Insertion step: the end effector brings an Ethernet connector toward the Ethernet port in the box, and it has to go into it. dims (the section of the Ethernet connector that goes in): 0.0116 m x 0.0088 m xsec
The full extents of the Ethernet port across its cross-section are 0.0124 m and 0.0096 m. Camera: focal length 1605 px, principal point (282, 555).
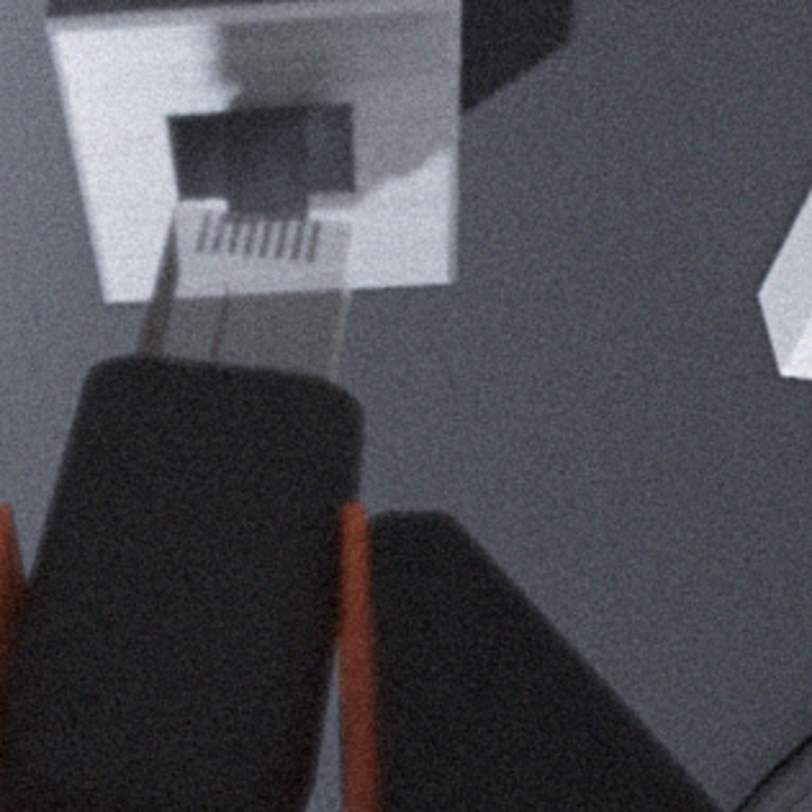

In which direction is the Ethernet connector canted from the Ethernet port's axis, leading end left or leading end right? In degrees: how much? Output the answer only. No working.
9 deg right
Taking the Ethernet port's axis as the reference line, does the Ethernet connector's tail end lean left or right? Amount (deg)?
9 deg left
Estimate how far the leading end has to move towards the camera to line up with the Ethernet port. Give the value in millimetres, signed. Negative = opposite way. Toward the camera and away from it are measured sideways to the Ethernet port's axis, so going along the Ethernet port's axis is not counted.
2.3
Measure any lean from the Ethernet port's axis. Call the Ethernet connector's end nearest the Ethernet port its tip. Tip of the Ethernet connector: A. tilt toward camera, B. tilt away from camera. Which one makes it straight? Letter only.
B
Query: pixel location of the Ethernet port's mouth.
(262, 153)
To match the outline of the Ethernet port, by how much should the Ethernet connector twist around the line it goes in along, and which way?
Anticlockwise, 4°.
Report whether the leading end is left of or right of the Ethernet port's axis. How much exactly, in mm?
0.2 mm right
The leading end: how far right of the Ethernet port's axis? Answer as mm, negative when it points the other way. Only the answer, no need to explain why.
0.2
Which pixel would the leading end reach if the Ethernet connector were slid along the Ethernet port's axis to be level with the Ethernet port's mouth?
(265, 181)
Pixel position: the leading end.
(265, 246)
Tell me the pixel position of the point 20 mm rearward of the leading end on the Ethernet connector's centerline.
(212, 495)
